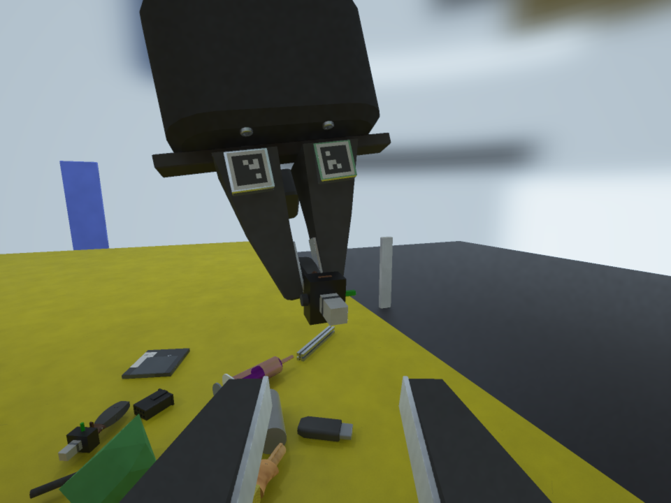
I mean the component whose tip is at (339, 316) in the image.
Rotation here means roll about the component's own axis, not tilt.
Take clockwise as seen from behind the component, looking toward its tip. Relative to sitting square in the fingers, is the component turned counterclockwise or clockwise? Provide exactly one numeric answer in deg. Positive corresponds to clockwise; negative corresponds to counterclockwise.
-8
